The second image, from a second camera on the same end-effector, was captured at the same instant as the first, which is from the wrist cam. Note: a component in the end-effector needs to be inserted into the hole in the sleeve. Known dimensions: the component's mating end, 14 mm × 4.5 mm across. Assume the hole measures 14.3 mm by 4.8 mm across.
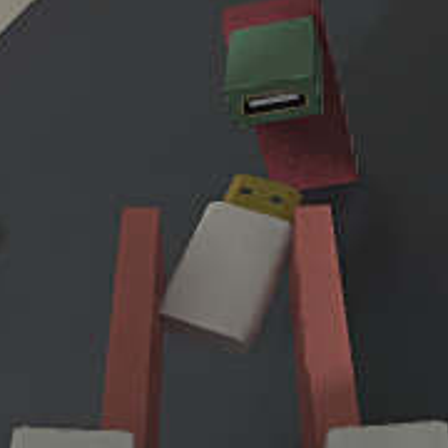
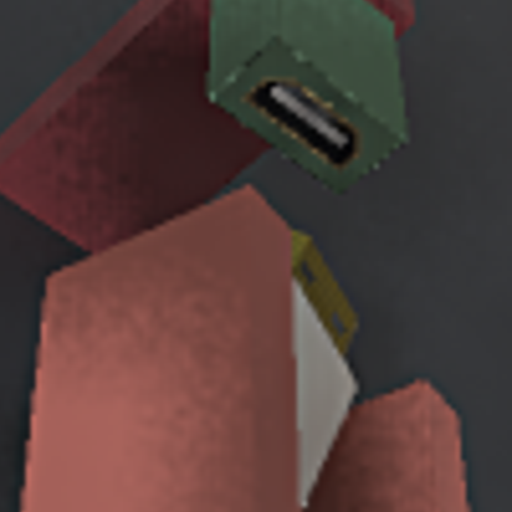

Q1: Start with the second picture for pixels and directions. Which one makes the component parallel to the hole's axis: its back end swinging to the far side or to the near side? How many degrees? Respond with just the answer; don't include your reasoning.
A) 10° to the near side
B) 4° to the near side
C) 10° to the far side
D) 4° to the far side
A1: C
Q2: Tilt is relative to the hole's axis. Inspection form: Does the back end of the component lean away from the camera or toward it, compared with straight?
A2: The back end leans 10° toward the camera.
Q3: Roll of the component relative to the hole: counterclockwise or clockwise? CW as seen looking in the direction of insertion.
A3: clockwise
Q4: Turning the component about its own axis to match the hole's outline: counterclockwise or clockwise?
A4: counterclockwise
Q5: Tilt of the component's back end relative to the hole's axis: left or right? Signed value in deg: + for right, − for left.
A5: -17
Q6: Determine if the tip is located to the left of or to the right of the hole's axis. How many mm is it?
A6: 0 mm
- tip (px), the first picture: [268, 186]
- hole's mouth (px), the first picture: [273, 102]
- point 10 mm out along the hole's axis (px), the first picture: [272, 129]
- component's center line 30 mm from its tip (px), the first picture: [210, 312]
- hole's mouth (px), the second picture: [309, 120]
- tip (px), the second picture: [315, 283]
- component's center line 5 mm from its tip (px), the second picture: [301, 309]
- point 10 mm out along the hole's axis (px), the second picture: [311, 174]
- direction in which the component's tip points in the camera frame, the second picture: [0.29, -0.37, 0.88]
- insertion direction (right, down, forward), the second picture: [-0.02, -0.54, 0.84]
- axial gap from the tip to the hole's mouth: 28 mm
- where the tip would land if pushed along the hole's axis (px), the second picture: [308, 120]
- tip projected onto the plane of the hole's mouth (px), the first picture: [273, 102]
